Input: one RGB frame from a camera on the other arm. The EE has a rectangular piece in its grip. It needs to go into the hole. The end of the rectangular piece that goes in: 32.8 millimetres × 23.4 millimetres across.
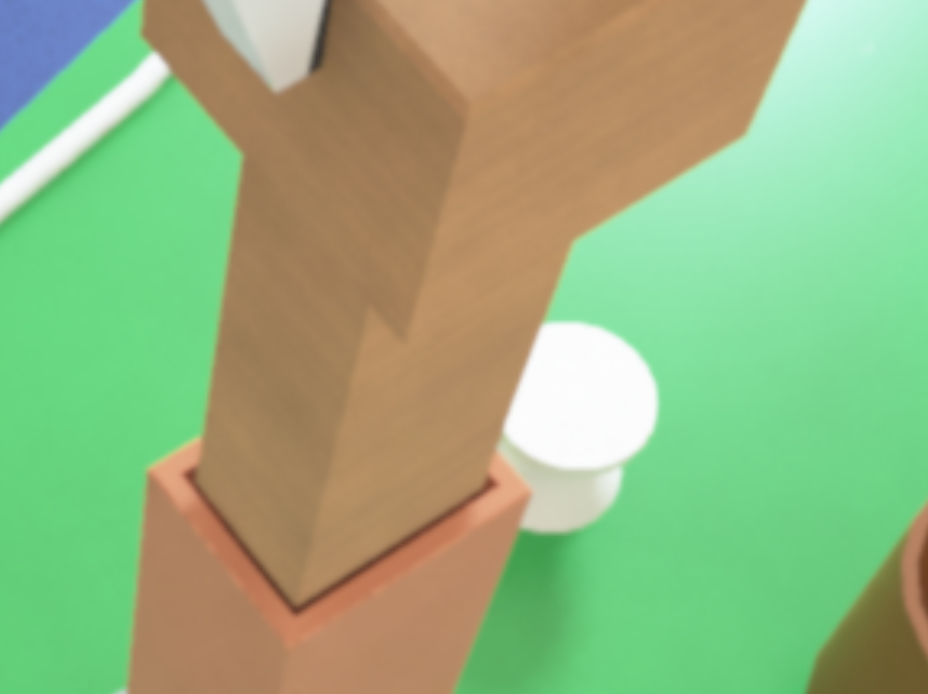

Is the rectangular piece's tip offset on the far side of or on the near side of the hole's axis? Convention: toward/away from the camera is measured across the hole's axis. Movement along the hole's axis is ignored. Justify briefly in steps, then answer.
Tip at (339, 484), hole at (340, 479)
Gap along the axis ≈ 1.6 mm
Pushed straight in, it lands at (338, 489)
Its miss has a component of 10.0 px to the near side
Scale that way ≈ 6.26 px/mm
Offset = 10.0 / 6.26 = 1.6 mm
Answer: Near side
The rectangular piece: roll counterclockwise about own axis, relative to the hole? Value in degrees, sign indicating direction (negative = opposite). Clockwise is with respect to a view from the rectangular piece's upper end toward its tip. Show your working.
Across its tip, its midline runs from (289, 423) to (390, 546)
Matched to the hole, that would run from (289, 423) to (390, 546)
So it's rolled about 0°
Answer: 0
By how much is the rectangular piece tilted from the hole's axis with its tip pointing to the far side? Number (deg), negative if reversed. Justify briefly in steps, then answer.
If it were straight, the rectangular piece would be seen about 29° from end-on
It's seen about 28° from end-on
Its upper end leans 29 - 28 = 1° to the near side, so its tip points to the far side
Answer: 1
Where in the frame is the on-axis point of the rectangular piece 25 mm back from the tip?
(362, 395)
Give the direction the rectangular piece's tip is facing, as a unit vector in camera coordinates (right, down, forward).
[-0.04, 0.41, 0.91]
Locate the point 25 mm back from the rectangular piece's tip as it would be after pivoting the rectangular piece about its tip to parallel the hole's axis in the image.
(361, 394)
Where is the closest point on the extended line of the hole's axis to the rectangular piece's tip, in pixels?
(341, 474)
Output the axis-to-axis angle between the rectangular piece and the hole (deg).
0
